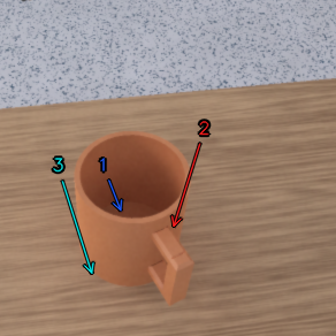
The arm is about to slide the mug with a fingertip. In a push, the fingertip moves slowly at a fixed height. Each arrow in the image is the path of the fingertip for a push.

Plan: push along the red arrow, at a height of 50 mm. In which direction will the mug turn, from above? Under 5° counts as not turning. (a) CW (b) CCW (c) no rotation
a
